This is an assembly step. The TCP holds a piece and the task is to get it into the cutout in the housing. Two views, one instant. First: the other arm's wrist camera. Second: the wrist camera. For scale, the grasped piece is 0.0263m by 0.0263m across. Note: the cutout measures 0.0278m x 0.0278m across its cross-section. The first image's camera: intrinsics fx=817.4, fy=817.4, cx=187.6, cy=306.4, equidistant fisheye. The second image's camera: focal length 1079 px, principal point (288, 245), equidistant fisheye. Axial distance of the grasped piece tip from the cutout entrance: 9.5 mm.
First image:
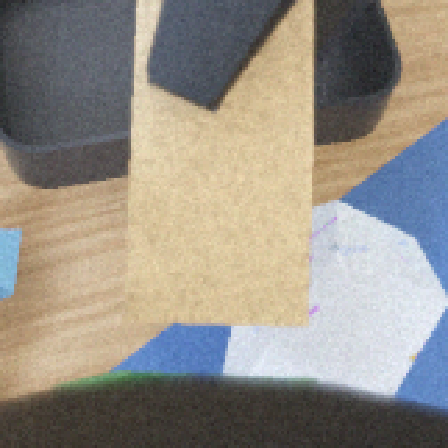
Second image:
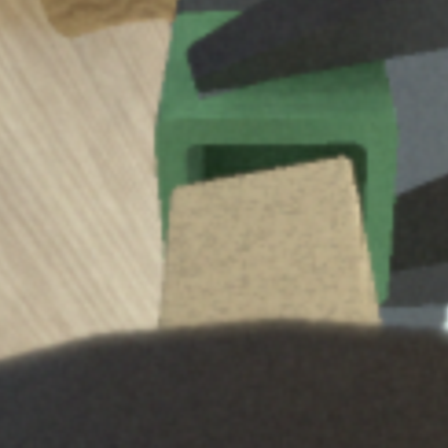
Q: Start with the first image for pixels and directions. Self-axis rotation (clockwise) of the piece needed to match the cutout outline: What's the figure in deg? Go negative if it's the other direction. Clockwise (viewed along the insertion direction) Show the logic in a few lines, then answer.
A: Across its tip, its midline runs from (129, 319) to (297, 324)
Matched to the cutout, that would run from (132, 319) to (297, 325)
So it's rolled about 11° counterclockwise
Final answer: 11
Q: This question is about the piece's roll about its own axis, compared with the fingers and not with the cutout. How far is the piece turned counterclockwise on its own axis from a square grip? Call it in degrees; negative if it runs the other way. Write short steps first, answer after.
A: Across its tip, its midline runs from (129, 319) to (297, 324)
Square in the fingers, that would run from (132, 319) to (297, 325)
So it's rolled about 11° counterclockwise
Final answer: 11
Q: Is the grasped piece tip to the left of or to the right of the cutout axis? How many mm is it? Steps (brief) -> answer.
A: Tip at (213, 322), cutout at (198, 382)
Gap along the axis ≈ 9.5 mm
Pushed straight in, it lands at (212, 383)
Its miss has a component of 13.7 px right
Scale that way ≈ 6.37 px/mm
Offset = 13.7 / 6.37 = 2.2 mm
Final answer: right, 2.2 mm
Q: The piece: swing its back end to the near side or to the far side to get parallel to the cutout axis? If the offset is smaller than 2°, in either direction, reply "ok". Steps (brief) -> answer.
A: Tip at (213, 322)
30 mm back along its center line: (219, 132)
If it were straight, that would be at (218, 133)
The difference has a component of 0.6 px to the near side
At about 1.36 px/mm, that's 0.6 / 1.36 = 0.4 mm
Its back end leans asin(0.4 / 30) = 1° that way, so its tip points to the far side
Final answer: ok
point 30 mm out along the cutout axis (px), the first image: (203, 192)
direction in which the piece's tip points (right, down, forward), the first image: [-0.03, 1.00, 0.01]
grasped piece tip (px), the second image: (277, 245)
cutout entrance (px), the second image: (276, 219)
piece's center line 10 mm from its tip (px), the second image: (278, 287)
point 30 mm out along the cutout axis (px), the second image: (277, 350)
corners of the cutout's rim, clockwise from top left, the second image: (183, 144), (368, 143), (361, 286), (193, 288)
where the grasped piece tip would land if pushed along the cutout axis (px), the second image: (276, 207)
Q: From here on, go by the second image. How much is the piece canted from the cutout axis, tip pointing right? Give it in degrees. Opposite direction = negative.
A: -1
